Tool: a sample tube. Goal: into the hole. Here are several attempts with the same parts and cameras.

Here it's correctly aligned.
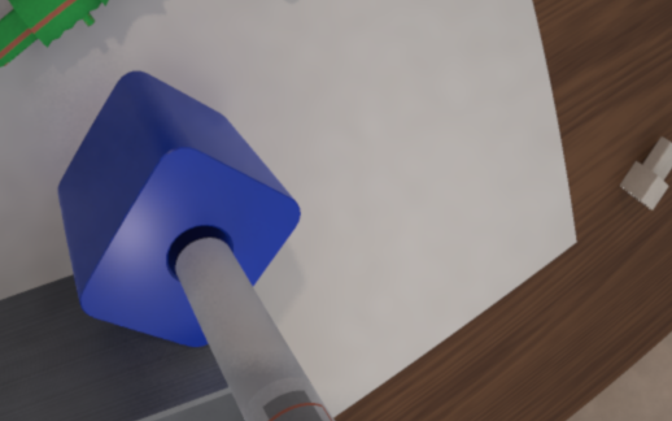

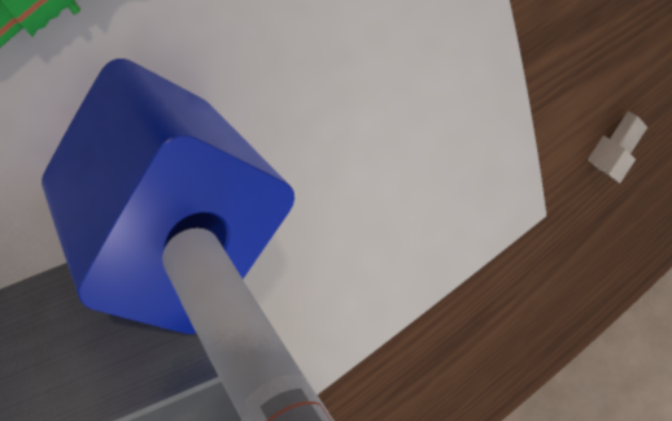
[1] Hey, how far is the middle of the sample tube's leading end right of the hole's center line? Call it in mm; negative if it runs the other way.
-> -3.0
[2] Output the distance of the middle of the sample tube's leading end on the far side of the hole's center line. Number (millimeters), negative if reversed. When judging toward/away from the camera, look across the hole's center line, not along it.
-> -2.9
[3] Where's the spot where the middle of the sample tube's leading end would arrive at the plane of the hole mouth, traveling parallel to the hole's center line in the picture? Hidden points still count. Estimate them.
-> [183, 241]
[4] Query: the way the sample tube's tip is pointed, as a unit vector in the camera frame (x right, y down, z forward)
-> [-0.47, -0.62, 0.63]

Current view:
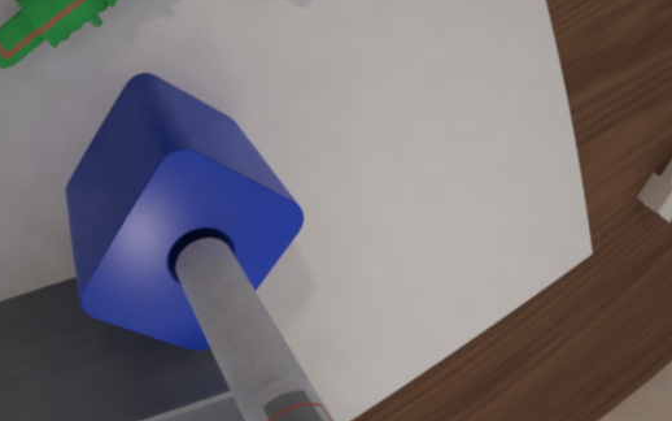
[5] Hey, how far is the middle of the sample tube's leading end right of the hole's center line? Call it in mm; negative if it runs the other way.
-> 0.1
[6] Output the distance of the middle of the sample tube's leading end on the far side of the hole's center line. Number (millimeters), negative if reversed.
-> -0.2
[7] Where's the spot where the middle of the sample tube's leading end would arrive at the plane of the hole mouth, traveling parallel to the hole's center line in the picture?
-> [201, 257]
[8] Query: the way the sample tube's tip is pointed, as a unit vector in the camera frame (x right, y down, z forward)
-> [-0.43, -0.59, 0.68]

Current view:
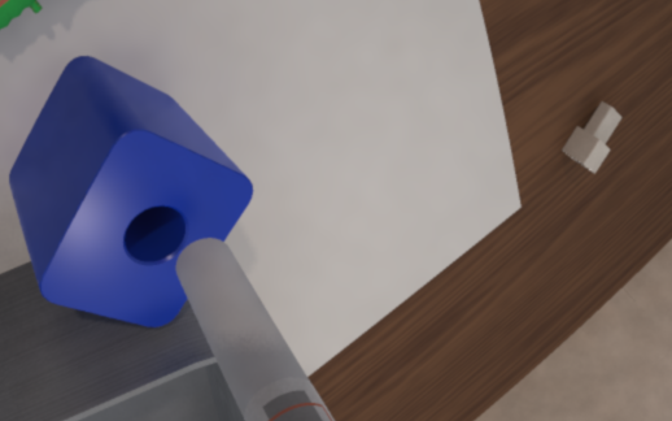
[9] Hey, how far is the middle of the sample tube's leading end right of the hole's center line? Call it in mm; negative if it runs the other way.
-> 6.8
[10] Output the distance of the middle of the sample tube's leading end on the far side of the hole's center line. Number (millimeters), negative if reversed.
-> 6.6
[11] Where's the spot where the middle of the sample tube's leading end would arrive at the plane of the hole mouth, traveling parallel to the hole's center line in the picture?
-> [187, 238]
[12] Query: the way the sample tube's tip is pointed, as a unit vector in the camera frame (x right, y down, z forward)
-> [-0.43, -0.59, 0.68]

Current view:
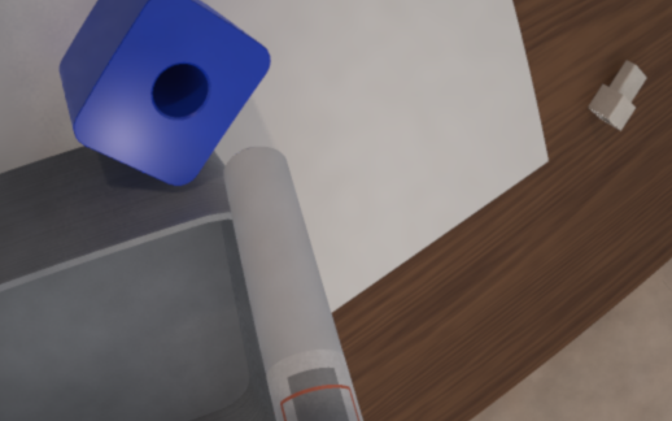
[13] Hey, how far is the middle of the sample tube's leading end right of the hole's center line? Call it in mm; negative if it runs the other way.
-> 4.7
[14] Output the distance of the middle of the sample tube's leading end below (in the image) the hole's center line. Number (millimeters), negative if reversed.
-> 2.1
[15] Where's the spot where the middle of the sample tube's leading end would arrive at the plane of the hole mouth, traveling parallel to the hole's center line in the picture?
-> [196, 94]
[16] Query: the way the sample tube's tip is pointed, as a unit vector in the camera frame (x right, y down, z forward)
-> [-0.25, -0.84, 0.49]

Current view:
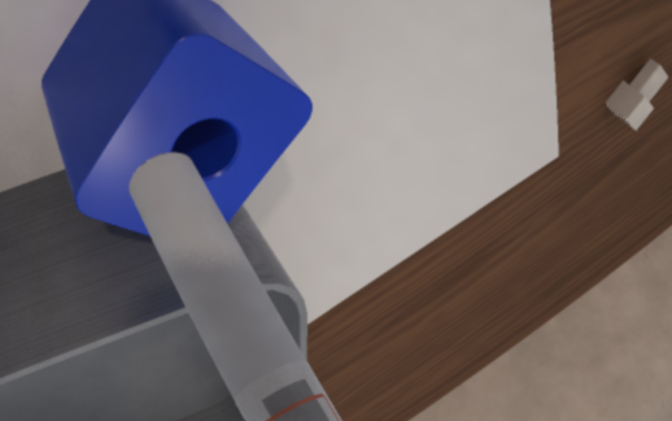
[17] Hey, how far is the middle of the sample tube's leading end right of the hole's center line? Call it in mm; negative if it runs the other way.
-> -12.3
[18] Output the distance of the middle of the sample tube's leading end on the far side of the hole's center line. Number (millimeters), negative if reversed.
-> -10.8
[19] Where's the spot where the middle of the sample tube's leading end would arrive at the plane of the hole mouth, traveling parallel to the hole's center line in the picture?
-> [145, 146]
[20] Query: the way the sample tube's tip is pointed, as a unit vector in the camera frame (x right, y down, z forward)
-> [-0.50, -0.81, 0.32]

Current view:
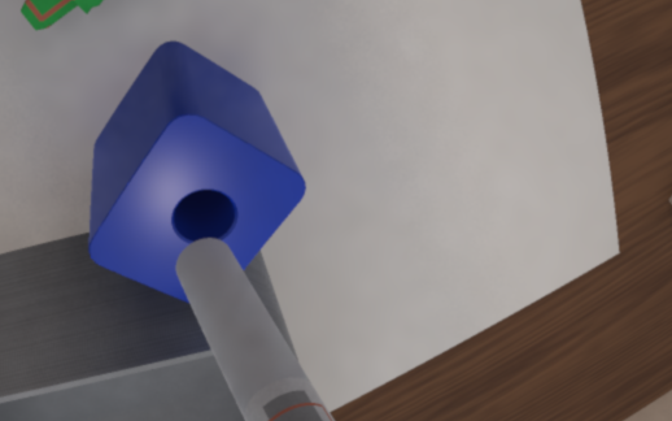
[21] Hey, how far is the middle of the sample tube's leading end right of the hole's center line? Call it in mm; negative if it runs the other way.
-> -3.0
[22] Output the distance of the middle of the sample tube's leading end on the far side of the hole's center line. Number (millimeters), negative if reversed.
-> 2.4
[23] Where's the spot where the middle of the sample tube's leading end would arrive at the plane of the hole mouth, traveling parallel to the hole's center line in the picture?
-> [196, 227]
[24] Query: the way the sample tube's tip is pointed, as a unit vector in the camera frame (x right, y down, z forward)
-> [-0.43, -0.59, 0.68]

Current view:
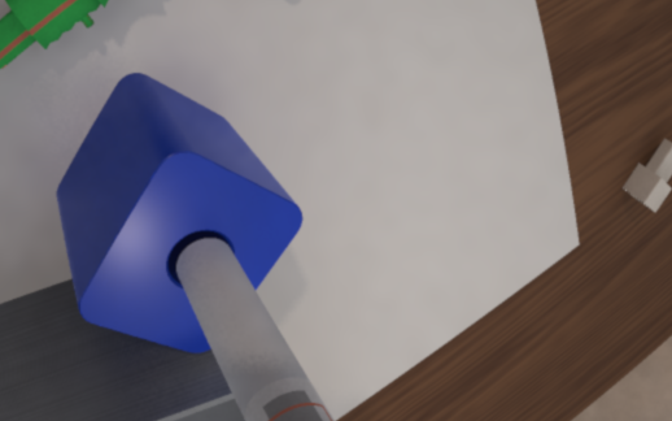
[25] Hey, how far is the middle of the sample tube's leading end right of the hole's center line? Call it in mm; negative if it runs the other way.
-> 0.6
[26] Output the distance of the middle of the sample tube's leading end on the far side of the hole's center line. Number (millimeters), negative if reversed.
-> 0.5
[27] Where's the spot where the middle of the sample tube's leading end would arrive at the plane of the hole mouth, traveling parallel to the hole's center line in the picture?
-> [203, 261]
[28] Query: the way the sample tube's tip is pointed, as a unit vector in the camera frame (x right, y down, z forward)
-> [-0.43, -0.59, 0.68]
